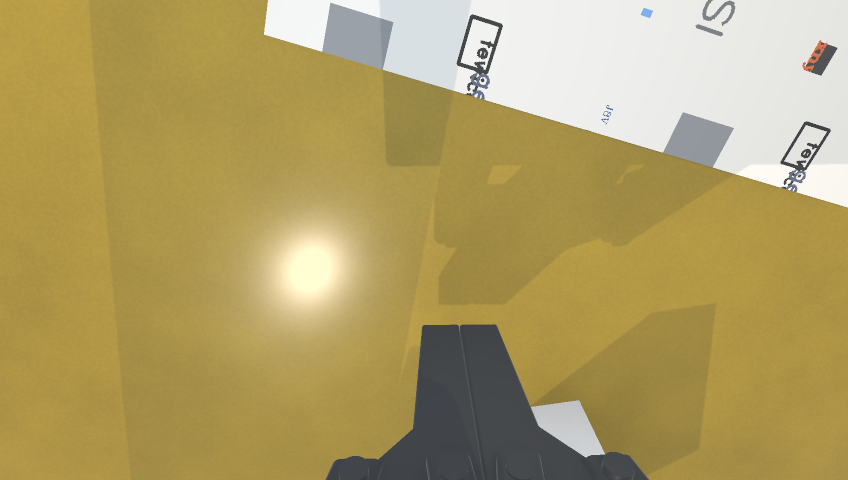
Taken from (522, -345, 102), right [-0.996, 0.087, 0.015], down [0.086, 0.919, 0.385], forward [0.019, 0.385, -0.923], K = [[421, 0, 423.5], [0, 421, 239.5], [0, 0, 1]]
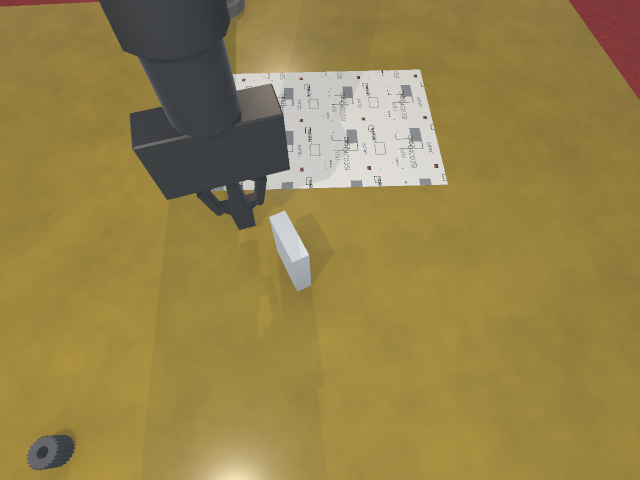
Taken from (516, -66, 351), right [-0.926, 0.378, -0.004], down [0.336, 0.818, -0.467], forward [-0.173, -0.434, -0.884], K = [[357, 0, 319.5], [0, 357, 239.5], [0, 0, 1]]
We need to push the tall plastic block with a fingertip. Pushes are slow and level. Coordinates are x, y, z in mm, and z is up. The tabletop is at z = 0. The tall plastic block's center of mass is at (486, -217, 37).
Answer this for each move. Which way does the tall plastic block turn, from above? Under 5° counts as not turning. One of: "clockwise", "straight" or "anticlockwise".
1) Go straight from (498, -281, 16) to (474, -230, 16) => clockwise
